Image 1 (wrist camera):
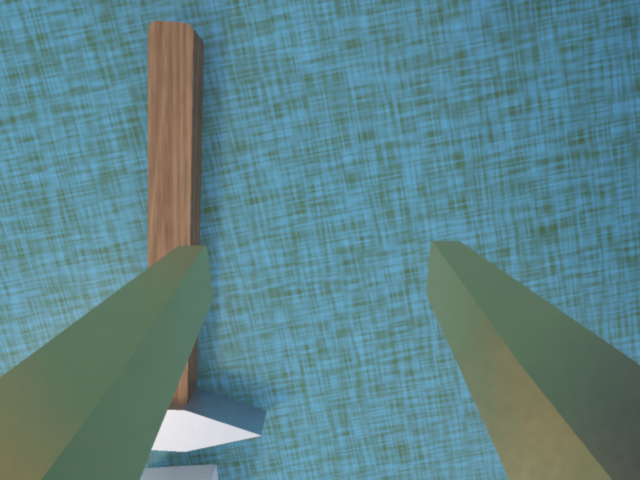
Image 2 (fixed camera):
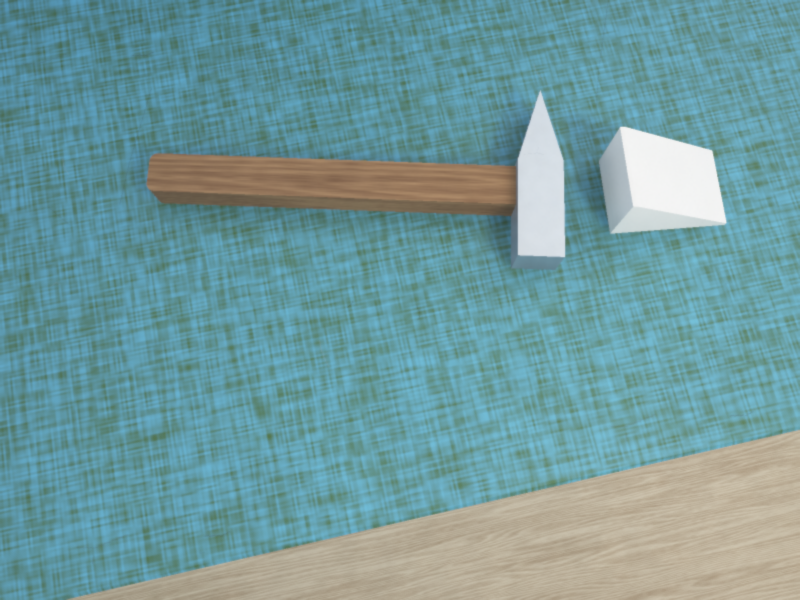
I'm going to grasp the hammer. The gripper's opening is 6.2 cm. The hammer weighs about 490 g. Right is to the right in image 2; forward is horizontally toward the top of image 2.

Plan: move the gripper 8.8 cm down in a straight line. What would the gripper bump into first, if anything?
Nothing
